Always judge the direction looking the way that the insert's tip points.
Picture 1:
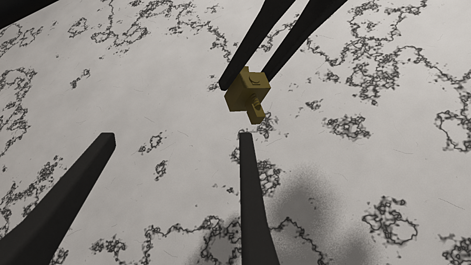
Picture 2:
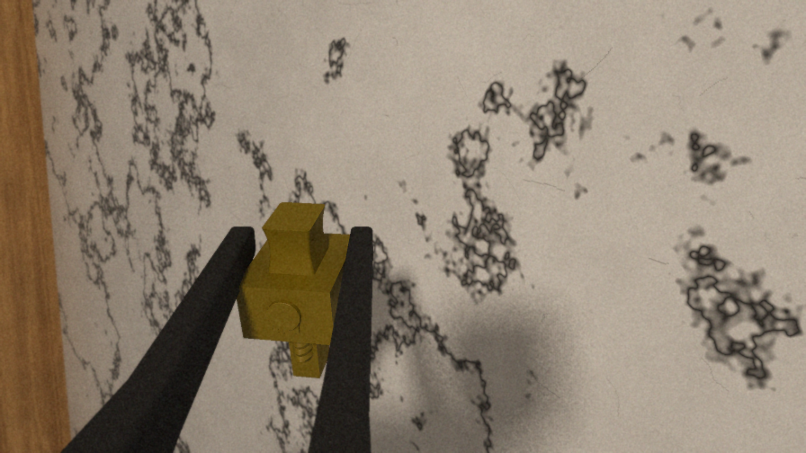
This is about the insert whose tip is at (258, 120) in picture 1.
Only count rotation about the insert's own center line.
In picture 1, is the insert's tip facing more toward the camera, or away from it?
toward

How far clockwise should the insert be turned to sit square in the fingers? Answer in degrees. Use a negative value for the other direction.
-9
